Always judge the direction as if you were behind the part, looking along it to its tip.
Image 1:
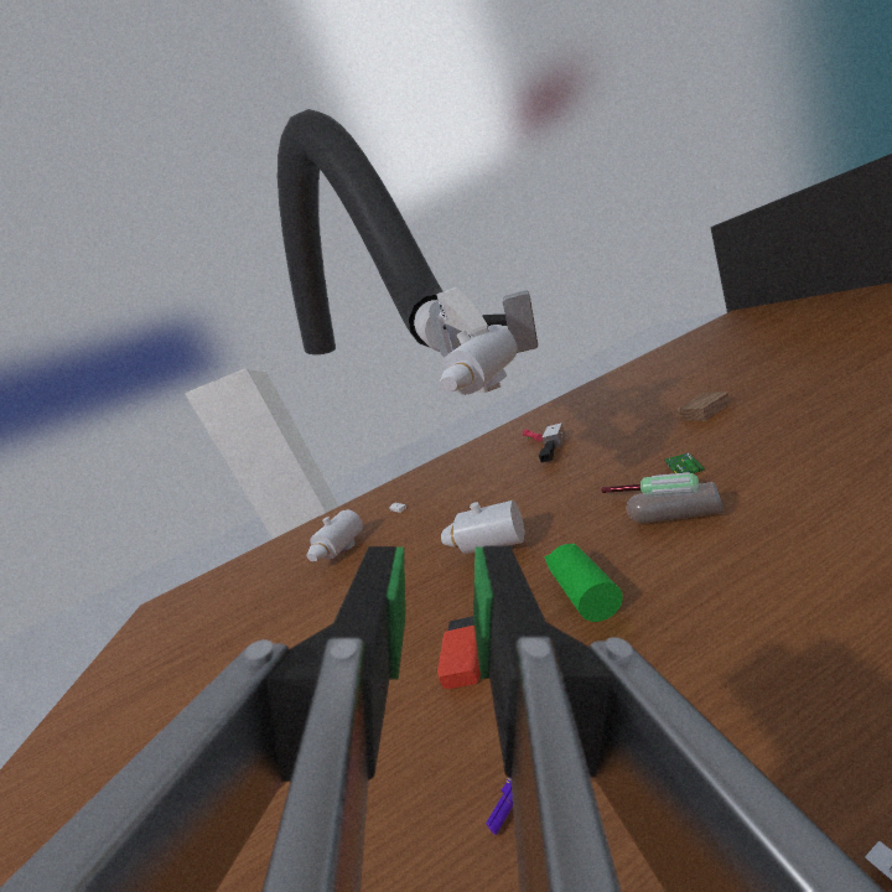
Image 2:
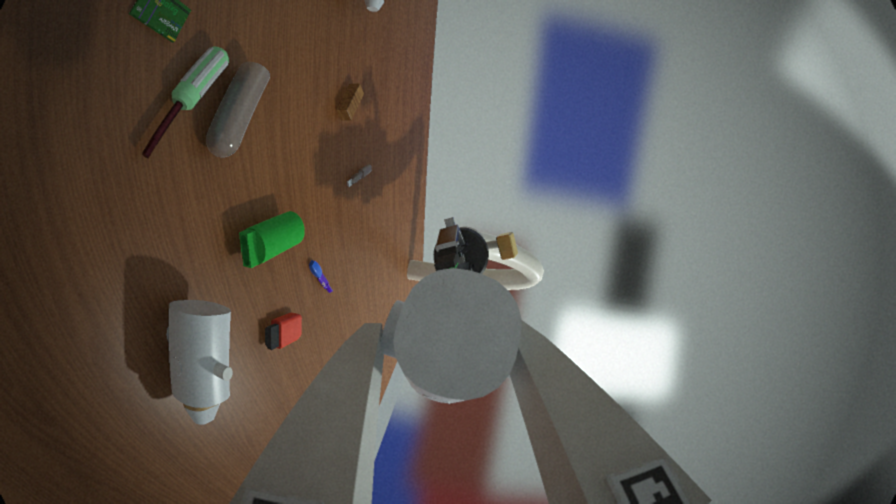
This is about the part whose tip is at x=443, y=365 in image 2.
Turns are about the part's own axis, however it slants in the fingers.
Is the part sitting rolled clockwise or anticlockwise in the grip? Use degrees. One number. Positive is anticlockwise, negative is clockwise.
-18.7

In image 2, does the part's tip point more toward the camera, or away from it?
Away

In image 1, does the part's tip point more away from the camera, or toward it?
Toward

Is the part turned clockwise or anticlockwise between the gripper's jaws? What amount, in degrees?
Clockwise, 18.7 degrees
